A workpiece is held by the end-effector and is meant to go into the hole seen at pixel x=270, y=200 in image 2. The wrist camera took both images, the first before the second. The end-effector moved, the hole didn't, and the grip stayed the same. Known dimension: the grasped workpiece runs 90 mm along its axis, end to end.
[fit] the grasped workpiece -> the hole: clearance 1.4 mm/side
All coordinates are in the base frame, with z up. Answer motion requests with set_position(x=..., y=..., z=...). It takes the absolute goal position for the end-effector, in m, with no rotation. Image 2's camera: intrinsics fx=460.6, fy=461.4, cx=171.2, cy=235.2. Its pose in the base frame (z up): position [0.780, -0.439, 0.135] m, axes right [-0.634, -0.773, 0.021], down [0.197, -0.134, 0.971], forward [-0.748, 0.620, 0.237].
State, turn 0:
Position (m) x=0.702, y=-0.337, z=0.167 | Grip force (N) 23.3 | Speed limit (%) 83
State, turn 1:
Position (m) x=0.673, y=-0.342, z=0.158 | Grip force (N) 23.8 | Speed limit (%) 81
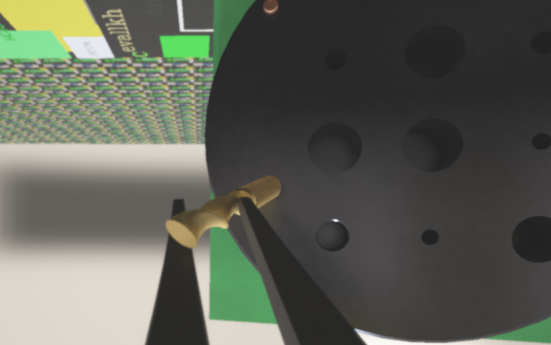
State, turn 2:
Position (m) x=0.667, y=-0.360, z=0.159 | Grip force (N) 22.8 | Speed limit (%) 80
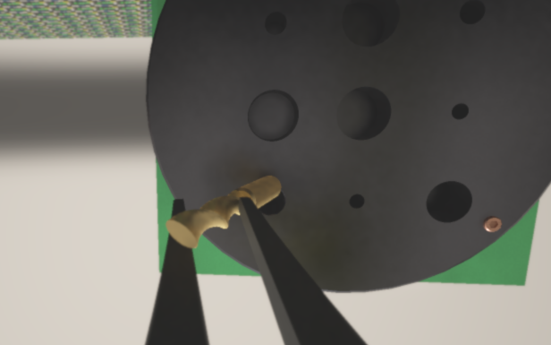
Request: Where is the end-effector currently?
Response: x=0.667, y=-0.360, z=0.159

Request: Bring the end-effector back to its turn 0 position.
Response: set_position(x=0.702, y=-0.337, z=0.167)

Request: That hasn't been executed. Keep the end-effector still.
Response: set_position(x=0.667, y=-0.360, z=0.159)

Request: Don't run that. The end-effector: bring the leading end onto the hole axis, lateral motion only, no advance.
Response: set_position(x=0.667, y=-0.361, z=0.166)

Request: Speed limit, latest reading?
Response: 80%
